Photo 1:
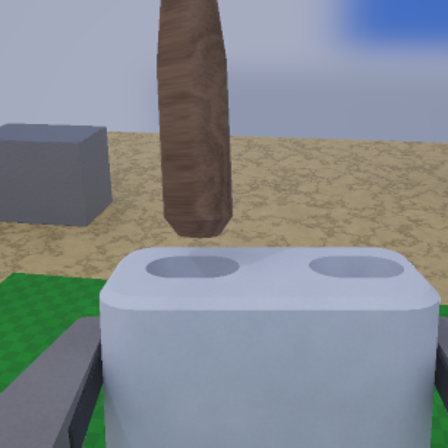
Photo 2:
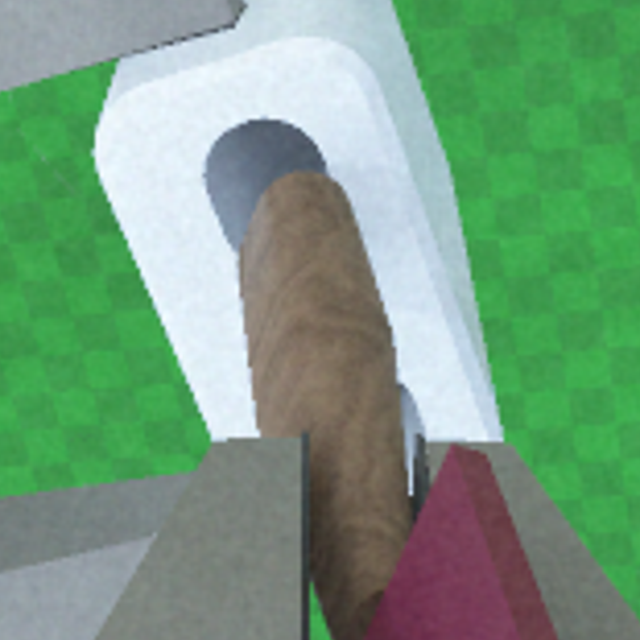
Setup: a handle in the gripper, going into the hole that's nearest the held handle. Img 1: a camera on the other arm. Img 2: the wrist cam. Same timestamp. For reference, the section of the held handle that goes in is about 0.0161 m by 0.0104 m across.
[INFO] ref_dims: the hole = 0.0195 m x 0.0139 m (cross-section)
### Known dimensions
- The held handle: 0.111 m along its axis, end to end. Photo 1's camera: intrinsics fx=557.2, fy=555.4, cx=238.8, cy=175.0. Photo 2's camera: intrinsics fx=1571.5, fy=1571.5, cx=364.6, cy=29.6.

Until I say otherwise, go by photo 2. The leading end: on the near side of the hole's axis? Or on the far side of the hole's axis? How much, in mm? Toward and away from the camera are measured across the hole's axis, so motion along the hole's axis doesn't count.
0.4 mm to the far side
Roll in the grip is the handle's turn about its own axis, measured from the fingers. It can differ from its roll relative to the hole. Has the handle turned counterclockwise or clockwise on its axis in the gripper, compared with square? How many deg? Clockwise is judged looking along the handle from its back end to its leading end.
20 deg clockwise
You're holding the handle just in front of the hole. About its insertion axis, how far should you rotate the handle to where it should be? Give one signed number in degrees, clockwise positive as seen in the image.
-41°
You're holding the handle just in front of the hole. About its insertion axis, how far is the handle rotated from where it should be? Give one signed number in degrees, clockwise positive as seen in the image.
+41°
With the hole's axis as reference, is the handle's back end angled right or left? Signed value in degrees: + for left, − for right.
-5
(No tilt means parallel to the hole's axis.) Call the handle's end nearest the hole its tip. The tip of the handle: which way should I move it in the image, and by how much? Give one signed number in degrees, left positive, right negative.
-5°
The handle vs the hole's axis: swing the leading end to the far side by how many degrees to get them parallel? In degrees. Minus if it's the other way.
-5
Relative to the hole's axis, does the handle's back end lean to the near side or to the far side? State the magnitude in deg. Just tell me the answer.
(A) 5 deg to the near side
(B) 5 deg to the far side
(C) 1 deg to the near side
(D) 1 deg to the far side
A
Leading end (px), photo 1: (198, 235)
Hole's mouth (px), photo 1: (192, 266)
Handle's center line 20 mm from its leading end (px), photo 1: (194, 139)
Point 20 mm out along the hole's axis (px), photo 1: (191, 171)
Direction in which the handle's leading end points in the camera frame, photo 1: [0.04, 1.00, 0.06]
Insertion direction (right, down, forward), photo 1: [0.00, 0.99, 0.17]
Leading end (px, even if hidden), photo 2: (291, 225)
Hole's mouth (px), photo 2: (273, 196)
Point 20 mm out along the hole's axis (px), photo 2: (269, 282)
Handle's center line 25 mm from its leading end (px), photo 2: (313, 327)
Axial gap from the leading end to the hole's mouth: 6.3 mm
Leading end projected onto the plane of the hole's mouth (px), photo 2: (291, 200)
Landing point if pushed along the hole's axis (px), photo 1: (199, 263)
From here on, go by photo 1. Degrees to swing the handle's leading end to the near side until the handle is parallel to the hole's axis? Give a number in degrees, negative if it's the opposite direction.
-7
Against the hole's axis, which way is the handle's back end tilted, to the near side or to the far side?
Far side
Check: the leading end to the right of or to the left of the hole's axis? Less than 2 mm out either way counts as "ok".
ok
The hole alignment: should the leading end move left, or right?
Left
